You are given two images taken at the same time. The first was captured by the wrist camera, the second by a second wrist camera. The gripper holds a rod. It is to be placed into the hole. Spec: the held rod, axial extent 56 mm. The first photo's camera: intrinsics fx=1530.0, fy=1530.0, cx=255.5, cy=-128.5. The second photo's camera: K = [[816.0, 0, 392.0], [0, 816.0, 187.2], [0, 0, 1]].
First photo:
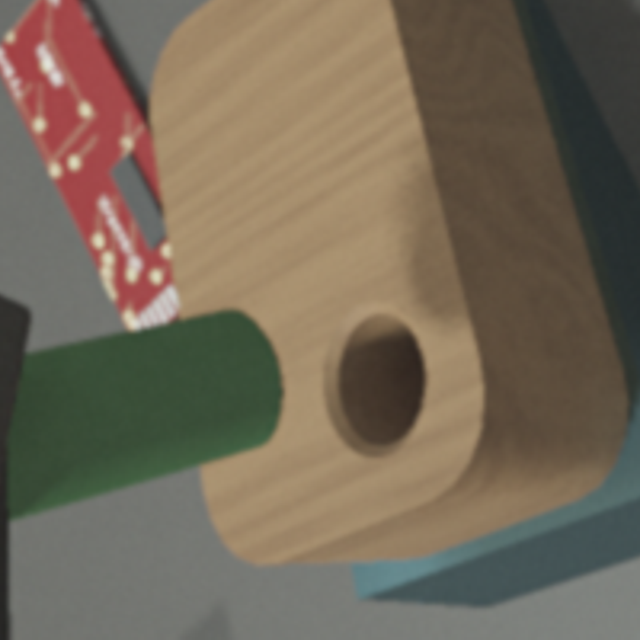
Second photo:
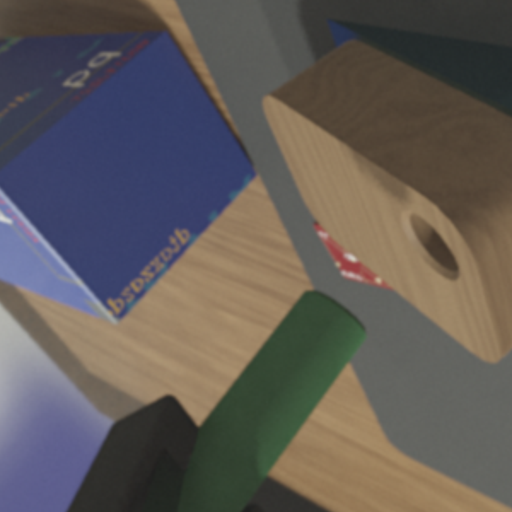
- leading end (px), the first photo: (246, 376)
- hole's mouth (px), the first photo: (373, 378)
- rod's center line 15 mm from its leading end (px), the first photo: (113, 410)
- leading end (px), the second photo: (337, 311)
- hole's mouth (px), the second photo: (429, 245)
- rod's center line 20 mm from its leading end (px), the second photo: (262, 411)
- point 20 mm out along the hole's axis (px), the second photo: (345, 314)
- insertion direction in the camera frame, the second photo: [0.75, -0.57, 0.34]
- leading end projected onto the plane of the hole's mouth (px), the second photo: (432, 234)
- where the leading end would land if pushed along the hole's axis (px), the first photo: (406, 386)

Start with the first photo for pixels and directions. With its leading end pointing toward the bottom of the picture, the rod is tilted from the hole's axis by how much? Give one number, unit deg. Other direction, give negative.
-13.8

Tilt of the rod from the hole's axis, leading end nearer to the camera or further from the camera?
nearer

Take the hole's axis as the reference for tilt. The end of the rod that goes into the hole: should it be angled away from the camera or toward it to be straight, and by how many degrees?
Away from the camera, 3.3°

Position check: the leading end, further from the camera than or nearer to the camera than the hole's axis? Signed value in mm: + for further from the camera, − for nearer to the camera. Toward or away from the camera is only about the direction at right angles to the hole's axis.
-5.0

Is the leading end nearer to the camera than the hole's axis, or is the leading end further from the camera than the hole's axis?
nearer

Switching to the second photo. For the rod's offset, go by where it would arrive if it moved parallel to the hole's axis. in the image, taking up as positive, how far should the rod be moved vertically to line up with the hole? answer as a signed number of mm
-1.2 mm

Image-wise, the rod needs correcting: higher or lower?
Lower
